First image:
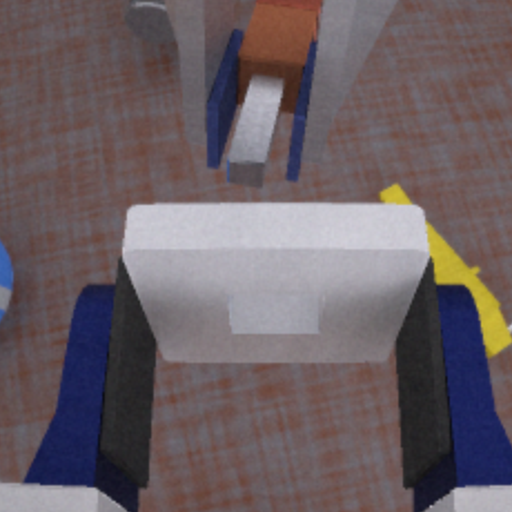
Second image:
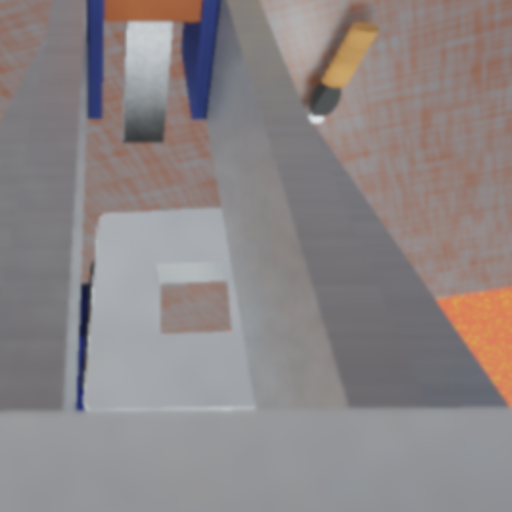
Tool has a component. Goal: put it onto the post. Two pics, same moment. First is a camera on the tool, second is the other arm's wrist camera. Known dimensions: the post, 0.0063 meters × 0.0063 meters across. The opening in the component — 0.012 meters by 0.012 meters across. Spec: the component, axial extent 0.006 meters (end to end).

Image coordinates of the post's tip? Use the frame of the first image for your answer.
(244, 175)

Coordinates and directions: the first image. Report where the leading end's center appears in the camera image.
(275, 273)

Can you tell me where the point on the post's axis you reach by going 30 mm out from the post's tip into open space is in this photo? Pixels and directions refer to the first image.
(205, 324)

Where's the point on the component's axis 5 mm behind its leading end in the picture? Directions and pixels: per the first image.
(275, 307)

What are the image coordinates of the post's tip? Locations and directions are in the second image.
(142, 131)

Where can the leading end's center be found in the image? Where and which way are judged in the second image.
(192, 296)

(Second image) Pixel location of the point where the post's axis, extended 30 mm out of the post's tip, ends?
(135, 258)

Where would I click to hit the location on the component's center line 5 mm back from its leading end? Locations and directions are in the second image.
(194, 311)

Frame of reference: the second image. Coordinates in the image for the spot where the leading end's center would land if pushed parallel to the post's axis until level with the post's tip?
(205, 179)

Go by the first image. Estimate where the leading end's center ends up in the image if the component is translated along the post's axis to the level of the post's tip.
(302, 140)

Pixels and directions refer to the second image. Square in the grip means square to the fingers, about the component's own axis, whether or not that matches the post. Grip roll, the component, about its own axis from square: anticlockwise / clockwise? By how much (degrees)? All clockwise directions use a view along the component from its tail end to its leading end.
0°

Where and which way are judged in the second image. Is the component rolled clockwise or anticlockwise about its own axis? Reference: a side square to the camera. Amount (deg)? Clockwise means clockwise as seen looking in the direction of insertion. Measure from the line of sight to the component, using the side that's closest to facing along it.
anticlockwise, 6°

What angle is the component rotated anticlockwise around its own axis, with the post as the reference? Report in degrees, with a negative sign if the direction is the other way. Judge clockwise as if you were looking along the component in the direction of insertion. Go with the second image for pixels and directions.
4

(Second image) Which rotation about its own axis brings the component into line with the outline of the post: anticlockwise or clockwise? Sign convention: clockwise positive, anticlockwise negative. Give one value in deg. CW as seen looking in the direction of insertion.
4

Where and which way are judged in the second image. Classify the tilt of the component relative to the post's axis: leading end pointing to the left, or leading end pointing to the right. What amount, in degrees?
left, 9°

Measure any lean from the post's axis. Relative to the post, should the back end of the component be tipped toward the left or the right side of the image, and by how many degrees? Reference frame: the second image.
Toward the left side, 9 degrees

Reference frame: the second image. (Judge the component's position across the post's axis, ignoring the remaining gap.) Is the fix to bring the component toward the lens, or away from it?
Away from the lens, 9 mm.

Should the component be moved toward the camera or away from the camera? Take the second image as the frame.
away from the camera

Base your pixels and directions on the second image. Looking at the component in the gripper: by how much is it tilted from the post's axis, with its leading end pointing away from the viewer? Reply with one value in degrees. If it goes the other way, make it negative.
-8

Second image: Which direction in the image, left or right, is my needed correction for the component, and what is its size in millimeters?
Left, 10 mm

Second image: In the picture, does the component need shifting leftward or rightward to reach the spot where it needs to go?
It needs shifting leftward.

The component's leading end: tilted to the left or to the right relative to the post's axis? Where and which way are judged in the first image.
left

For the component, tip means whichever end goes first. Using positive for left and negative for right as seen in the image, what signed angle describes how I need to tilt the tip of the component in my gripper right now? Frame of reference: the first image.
-10°
